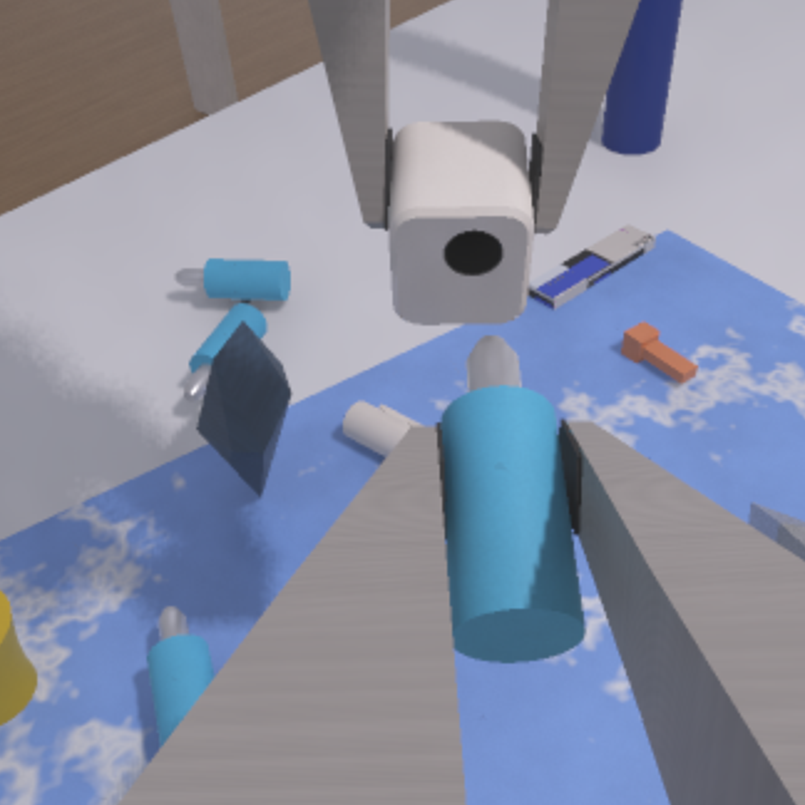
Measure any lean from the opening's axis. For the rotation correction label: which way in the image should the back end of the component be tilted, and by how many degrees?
Left, 1.8°
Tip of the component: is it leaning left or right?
Left.
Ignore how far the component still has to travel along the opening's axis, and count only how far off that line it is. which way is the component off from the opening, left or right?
right
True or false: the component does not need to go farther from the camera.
True
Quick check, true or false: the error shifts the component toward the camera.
False
